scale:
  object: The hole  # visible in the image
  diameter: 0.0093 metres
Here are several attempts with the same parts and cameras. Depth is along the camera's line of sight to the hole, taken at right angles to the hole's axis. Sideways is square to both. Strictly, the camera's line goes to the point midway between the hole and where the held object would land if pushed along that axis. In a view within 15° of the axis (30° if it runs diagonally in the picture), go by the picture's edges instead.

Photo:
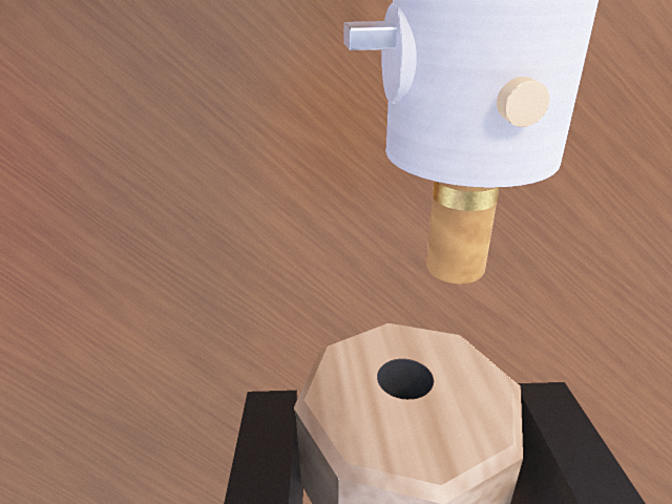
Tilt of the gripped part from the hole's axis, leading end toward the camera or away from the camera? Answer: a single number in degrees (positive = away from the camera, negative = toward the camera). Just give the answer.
0

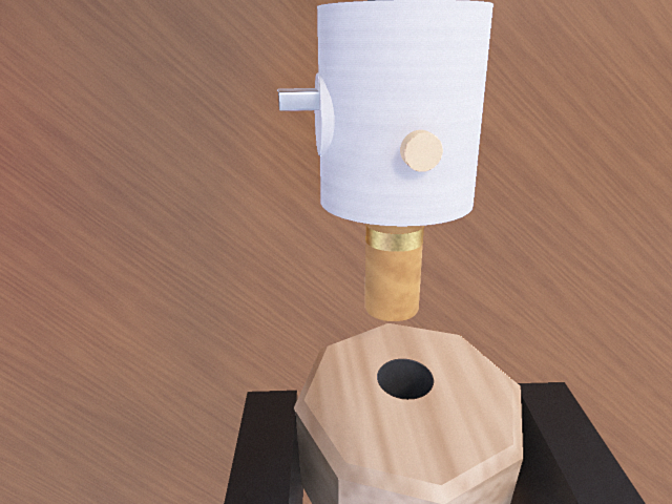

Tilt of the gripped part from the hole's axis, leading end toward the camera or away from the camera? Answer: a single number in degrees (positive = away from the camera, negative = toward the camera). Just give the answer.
-8

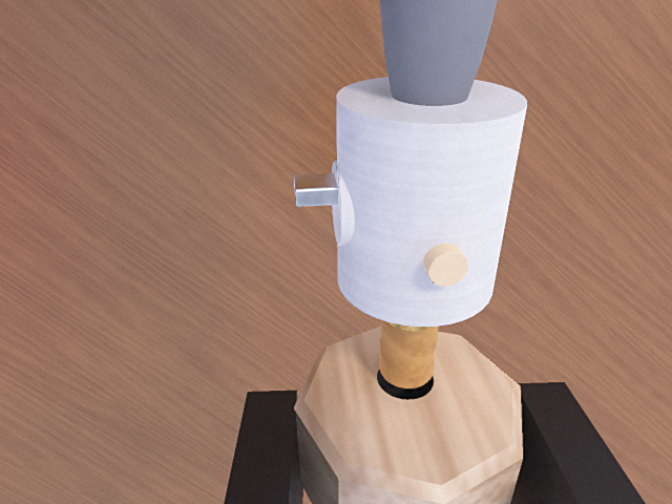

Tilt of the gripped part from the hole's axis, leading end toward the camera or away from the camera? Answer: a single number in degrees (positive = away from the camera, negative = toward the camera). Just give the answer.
0

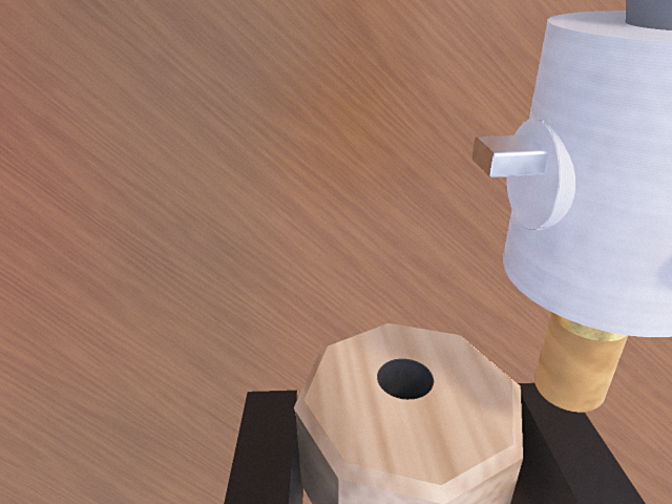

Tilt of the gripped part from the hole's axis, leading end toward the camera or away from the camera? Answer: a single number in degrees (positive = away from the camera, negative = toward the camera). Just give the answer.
0

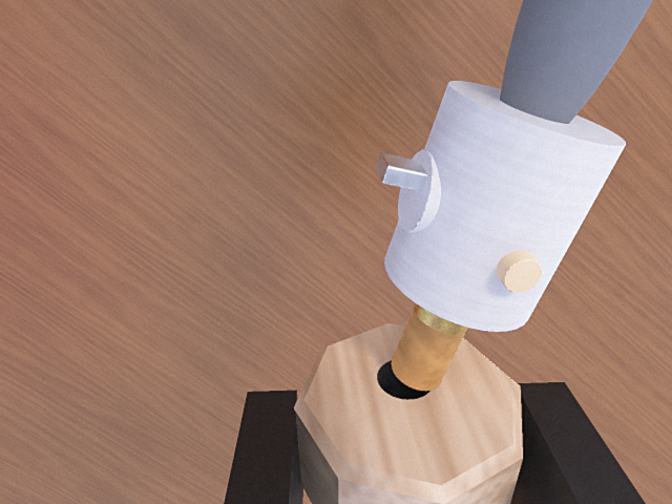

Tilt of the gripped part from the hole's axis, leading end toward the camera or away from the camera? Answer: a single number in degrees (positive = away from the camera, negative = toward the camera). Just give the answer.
-5

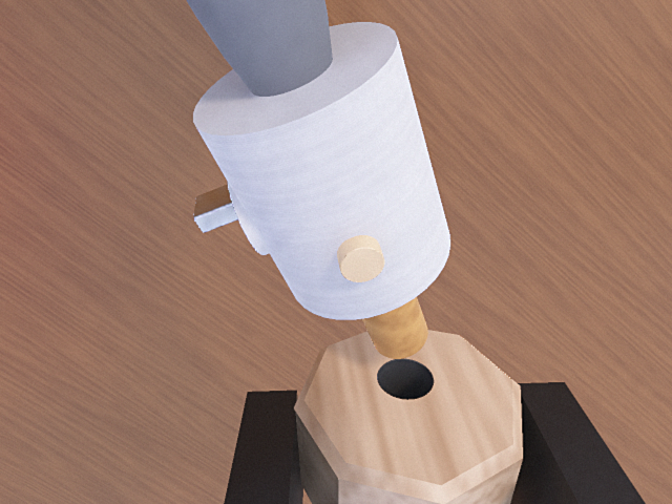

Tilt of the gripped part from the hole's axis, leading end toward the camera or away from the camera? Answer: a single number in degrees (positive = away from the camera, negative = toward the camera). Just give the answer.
13

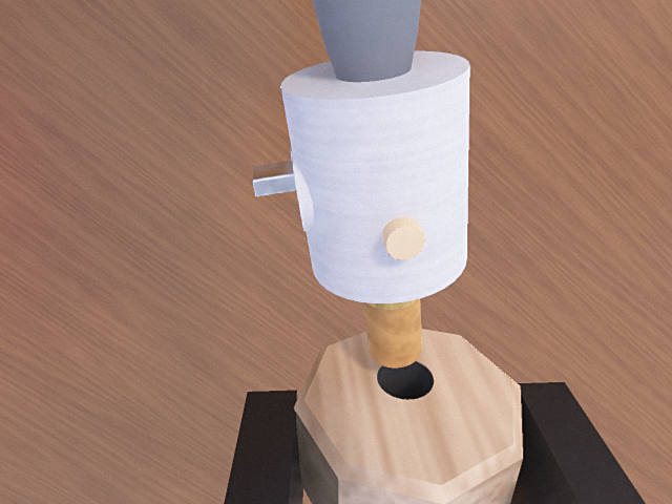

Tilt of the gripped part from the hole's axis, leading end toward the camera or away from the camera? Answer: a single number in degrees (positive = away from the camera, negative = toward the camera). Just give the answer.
1

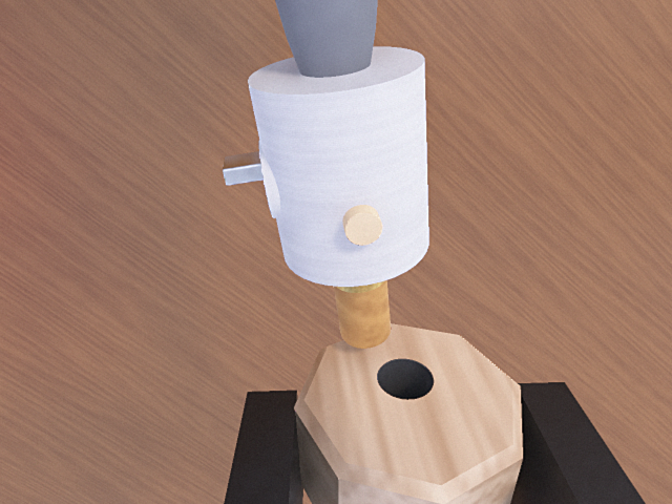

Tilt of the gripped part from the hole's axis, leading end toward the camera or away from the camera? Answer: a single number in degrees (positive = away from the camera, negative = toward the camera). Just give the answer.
2
